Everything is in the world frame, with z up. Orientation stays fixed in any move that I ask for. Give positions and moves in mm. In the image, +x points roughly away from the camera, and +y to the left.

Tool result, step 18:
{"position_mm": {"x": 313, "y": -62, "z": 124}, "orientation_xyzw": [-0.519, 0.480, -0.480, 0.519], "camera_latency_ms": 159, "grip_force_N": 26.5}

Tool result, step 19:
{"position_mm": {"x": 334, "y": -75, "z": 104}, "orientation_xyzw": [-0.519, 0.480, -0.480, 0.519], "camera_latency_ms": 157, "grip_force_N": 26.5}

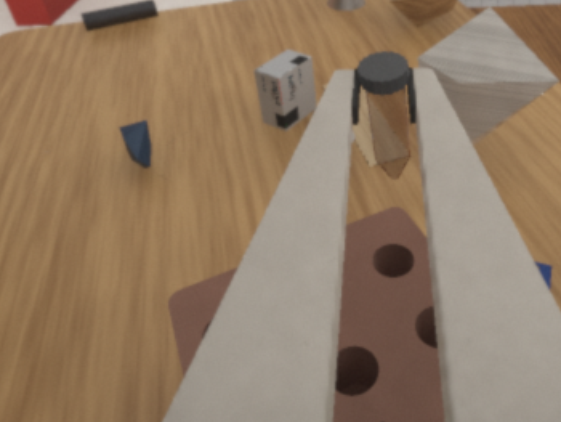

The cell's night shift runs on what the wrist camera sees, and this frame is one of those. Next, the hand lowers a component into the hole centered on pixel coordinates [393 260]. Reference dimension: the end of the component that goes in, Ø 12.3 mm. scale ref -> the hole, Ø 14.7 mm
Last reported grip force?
26.5 N

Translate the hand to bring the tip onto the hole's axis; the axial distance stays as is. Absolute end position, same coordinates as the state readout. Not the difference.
{"x": 313, "y": -76, "z": 104}

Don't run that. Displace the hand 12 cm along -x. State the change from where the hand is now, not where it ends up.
{"x": -120, "y": 0, "z": 0}
